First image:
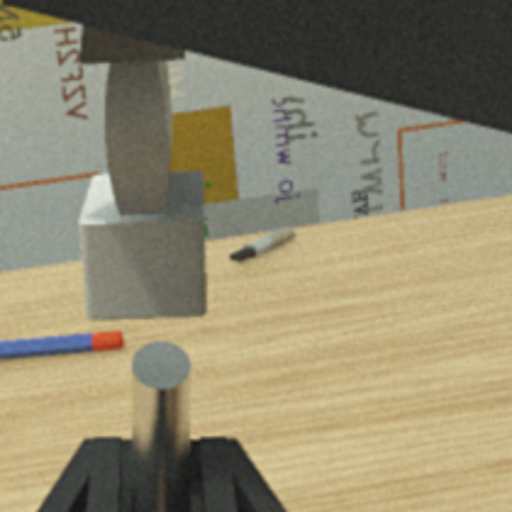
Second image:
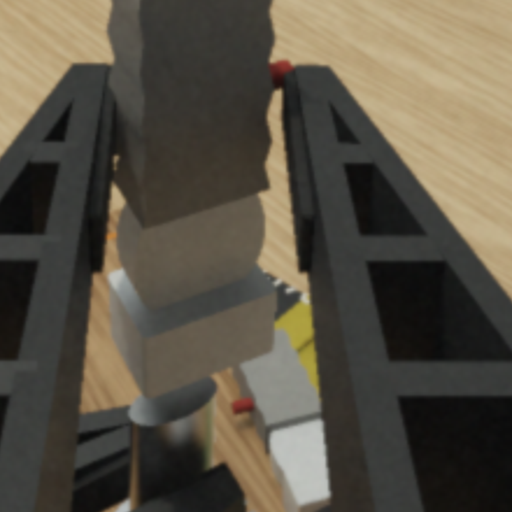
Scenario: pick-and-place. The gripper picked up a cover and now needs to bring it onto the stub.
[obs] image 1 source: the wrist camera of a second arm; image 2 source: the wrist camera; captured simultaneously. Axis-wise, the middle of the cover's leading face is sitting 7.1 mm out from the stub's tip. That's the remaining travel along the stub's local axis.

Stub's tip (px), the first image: x=161, y=364
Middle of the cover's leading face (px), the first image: x=149, y=287
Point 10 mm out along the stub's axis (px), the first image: x=161, y=271
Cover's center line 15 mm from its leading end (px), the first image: x=141, y=144
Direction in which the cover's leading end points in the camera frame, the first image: [0.05, 0.94, 0.33]
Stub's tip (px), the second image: x=173, y=399
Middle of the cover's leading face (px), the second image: x=191, y=343
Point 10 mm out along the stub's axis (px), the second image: x=175, y=342
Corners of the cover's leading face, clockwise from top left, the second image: x=109, y=334, x=233, y=290, x=276, y=352, x=145, y=402
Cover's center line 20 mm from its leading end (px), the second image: x=191, y=214
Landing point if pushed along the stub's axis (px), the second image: x=190, y=383
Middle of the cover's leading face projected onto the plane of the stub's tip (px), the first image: x=149, y=352
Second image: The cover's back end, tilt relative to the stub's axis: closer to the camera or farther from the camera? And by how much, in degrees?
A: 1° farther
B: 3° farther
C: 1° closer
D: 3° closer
B
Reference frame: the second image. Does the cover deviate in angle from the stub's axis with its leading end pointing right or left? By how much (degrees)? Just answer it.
1° right
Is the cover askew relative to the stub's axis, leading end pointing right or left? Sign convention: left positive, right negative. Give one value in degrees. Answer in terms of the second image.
-1
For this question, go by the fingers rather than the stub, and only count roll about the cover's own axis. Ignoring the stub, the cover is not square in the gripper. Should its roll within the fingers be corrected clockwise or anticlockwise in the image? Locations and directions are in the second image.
Clockwise
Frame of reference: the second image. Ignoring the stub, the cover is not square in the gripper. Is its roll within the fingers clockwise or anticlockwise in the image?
Anticlockwise
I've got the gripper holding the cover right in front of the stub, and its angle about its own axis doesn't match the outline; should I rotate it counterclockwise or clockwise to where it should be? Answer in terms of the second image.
Rotate it 2° counterclockwise.
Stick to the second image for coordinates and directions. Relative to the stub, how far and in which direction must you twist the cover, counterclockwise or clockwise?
Twist it 2° counterclockwise.
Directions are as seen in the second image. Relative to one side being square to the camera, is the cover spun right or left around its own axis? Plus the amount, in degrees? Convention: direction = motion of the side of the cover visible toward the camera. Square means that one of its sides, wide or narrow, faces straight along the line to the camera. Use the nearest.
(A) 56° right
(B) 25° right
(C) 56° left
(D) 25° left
B
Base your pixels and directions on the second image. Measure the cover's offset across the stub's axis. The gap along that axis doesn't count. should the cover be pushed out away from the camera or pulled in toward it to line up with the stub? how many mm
pulled in toward the camera, 2.4 mm
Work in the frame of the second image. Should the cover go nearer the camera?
Yes
